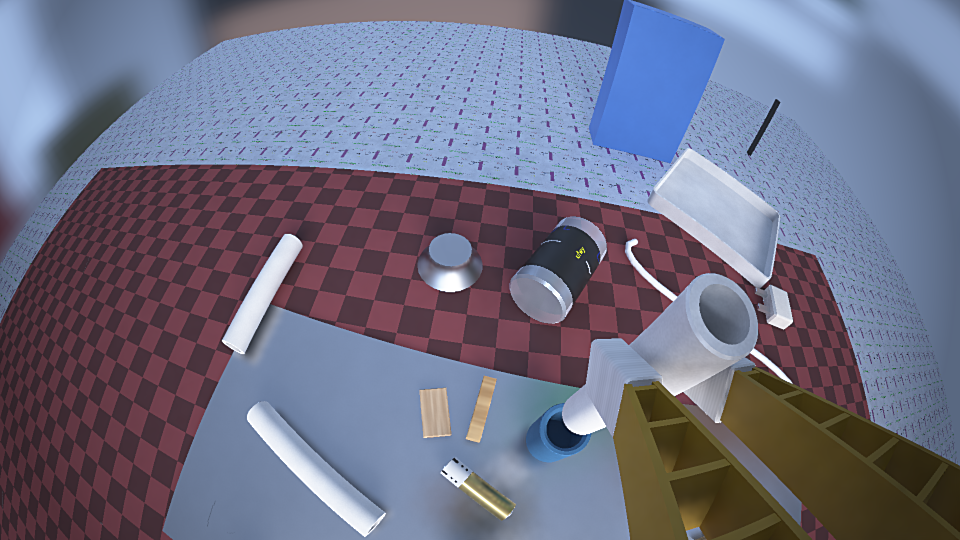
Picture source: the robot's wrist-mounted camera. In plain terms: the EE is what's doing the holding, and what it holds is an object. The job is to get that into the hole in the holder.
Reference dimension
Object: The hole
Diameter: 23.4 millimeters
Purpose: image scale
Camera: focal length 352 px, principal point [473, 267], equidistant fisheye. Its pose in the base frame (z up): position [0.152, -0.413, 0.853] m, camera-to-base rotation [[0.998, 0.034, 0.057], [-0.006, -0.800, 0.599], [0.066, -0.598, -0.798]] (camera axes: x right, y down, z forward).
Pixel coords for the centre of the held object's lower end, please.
[582, 413]
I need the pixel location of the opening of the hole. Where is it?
[566, 428]
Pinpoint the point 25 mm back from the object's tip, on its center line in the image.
[600, 403]
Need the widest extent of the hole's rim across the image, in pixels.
38 px
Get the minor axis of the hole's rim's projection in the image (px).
37 px
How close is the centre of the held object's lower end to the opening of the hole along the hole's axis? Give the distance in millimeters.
38.8 mm
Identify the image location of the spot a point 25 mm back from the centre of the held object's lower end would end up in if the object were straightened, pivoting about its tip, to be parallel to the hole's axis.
[602, 399]
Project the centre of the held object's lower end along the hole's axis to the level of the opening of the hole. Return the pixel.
[560, 429]
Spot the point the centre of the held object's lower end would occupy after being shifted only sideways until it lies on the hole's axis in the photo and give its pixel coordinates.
[590, 413]
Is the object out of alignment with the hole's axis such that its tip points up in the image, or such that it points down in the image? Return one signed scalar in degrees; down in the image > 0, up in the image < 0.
-4
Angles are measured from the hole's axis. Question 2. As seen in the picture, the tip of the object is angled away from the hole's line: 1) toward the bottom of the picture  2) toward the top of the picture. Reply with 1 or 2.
2
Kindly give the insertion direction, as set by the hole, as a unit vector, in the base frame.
[0.00, 0.00, -1.00]
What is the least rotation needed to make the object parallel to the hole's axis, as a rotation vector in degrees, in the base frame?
[-4, 3, 0]
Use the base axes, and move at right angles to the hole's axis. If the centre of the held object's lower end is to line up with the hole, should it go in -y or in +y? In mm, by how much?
-y, 0.2 mm
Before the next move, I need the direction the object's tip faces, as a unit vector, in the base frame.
[0.06, 0.07, -1.00]
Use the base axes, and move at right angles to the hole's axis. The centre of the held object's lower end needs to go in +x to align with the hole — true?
yes
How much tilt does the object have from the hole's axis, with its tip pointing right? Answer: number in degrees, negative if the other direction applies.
3
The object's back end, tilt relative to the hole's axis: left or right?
left
